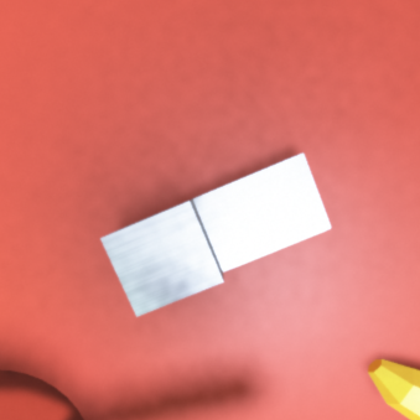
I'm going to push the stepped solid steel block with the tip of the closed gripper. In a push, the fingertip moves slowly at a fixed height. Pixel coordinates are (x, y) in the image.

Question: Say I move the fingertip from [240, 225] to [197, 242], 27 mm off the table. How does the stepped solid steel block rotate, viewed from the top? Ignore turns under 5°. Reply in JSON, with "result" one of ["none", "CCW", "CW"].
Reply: {"result": "none"}
